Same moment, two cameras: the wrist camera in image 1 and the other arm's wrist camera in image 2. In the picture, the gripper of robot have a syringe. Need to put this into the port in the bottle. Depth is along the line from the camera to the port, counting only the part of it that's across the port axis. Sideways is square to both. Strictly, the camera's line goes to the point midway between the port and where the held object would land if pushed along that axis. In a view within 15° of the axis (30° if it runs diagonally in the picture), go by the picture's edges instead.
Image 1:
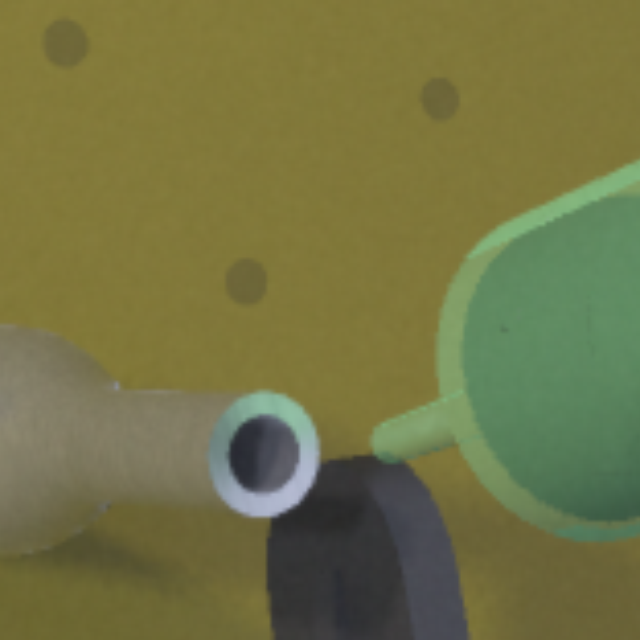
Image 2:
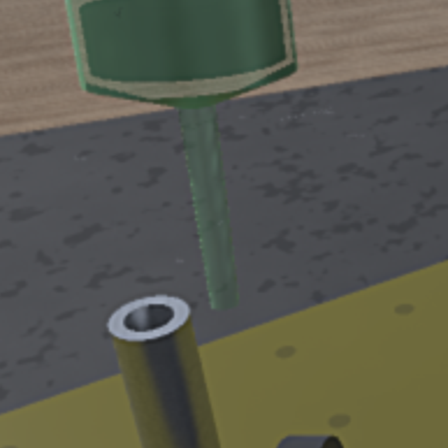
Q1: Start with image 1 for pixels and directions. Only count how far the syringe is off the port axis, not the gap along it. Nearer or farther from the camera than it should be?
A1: farther
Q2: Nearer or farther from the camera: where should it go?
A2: nearer
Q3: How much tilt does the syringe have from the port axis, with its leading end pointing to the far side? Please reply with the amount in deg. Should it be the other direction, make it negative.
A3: 3
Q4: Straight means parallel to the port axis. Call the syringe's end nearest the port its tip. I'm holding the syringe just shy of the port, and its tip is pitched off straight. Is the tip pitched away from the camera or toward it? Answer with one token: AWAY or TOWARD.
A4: AWAY
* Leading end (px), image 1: (390, 442)
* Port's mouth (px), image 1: (264, 454)
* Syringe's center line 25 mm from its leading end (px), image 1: (589, 370)
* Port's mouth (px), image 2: (149, 317)
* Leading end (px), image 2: (225, 304)
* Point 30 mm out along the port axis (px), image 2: (81, 52)
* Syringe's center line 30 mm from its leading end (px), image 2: (183, 18)
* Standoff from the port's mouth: 1.8 mm
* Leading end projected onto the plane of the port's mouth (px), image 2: (228, 318)
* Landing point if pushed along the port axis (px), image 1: (376, 442)
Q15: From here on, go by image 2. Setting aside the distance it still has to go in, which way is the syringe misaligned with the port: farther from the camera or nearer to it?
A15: Nearer
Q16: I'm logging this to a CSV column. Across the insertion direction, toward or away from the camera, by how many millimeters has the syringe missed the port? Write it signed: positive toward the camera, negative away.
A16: 3.7
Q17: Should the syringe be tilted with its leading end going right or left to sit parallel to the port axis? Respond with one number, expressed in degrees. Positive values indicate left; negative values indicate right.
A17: -4
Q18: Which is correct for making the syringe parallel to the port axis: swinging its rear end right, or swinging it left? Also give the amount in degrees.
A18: Left, 4°
